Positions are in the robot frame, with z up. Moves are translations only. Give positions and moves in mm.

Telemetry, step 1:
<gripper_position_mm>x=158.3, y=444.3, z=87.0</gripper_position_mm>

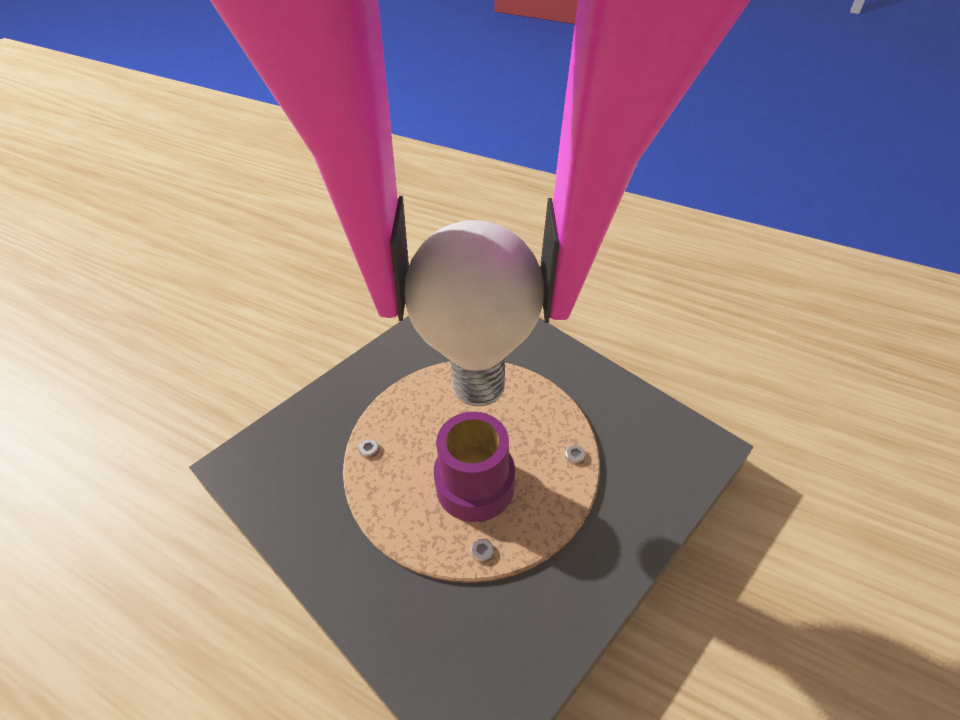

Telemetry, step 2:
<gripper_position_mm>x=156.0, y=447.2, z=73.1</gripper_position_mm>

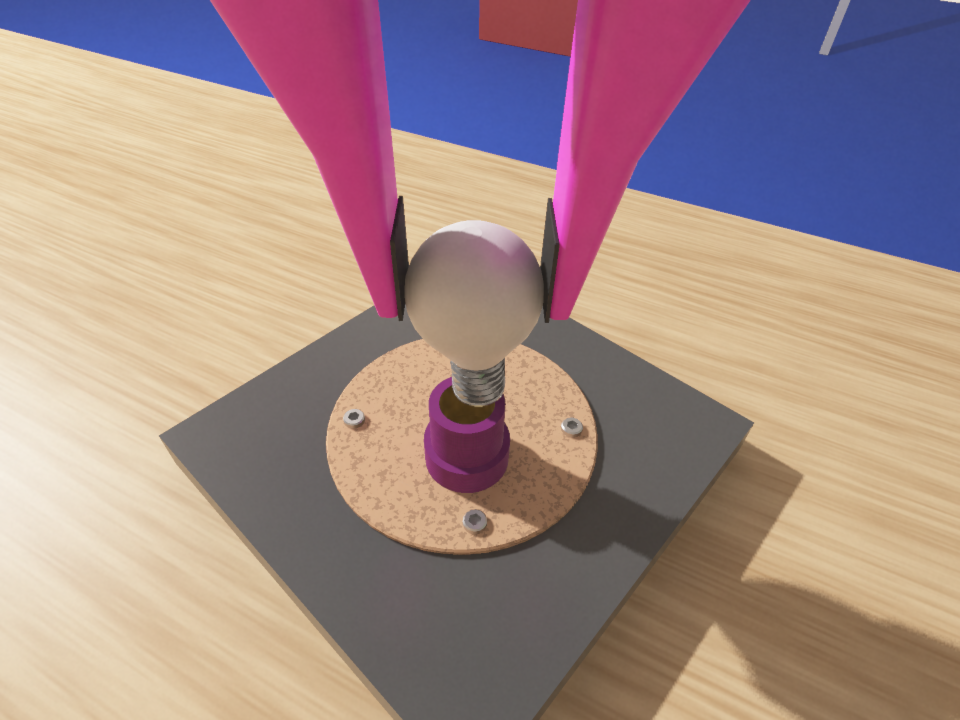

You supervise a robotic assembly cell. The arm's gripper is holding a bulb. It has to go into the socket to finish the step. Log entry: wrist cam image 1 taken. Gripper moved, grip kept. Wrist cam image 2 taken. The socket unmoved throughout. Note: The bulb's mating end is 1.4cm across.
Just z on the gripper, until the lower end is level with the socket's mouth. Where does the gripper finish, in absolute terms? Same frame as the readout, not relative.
x=156.0, y=447.2, z=71.6
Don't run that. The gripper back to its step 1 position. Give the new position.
x=158.3, y=444.3, z=87.0
